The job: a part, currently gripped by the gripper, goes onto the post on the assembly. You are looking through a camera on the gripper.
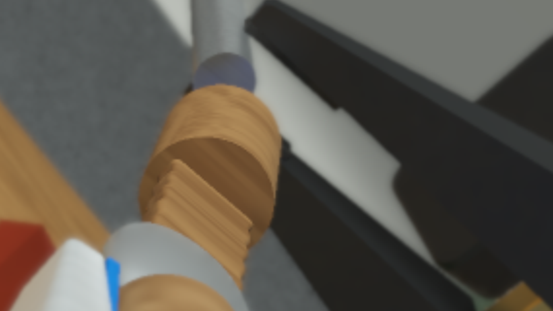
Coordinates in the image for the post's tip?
(224, 83)
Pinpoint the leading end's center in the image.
(220, 143)
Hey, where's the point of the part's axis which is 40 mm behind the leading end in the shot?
(182, 286)
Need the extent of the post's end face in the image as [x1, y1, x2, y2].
[192, 52, 256, 113]
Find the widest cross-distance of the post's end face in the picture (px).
65 px
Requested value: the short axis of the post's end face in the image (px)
59 px
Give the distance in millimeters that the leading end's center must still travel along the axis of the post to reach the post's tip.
21 mm
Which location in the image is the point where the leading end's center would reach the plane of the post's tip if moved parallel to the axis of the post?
(215, 76)
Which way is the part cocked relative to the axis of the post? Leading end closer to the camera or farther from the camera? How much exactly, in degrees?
farther, 8 degrees
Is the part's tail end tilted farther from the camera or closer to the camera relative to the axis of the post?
closer
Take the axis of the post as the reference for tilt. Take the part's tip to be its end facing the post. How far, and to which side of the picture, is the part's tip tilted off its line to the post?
7° to the right
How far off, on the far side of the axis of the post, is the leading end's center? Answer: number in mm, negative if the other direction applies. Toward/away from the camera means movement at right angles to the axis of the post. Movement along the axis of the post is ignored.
-1
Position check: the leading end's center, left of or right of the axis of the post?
left
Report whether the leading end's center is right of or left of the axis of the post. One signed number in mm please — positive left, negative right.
1
